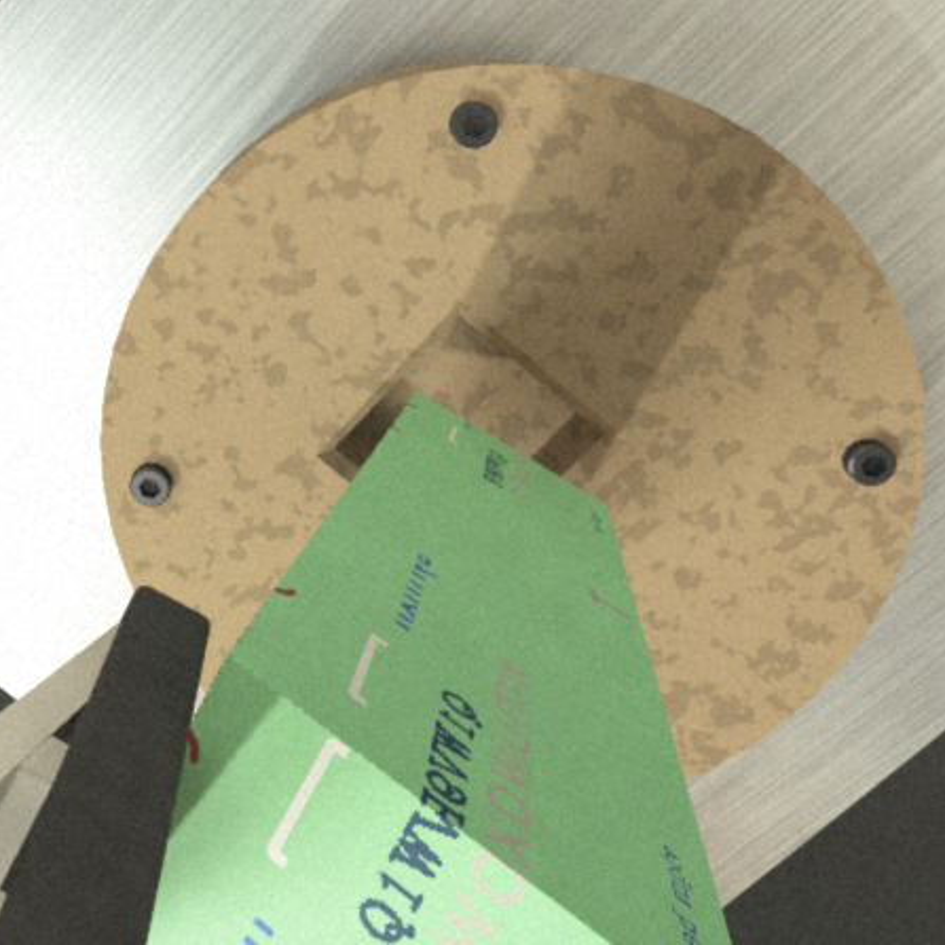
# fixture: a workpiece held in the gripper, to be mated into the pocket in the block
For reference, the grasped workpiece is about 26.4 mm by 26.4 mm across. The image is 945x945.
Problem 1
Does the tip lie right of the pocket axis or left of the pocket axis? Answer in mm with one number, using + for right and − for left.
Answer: -4

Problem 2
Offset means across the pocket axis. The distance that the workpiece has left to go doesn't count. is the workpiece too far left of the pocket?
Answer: yes

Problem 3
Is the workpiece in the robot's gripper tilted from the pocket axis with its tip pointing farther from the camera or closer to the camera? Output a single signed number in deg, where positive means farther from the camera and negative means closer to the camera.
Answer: 16

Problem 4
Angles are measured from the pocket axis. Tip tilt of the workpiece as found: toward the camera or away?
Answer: As found, the tip is tilted 16° away from the camera.

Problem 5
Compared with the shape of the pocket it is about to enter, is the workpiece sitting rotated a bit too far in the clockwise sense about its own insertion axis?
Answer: No

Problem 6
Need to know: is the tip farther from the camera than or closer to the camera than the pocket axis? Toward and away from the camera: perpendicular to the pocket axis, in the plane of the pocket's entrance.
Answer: farther

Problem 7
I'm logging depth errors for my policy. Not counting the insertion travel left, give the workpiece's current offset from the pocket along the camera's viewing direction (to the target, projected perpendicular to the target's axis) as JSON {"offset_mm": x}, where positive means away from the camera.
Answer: {"offset_mm": 4}
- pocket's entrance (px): [469, 448]
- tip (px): [459, 533]
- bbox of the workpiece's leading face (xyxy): [325, 391, 607, 683]
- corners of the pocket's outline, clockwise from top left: [461, 319], [608, 442], [475, 570], [334, 454]
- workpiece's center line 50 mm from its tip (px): [402, 774]
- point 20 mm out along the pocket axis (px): [494, 529]
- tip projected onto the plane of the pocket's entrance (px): [446, 479]
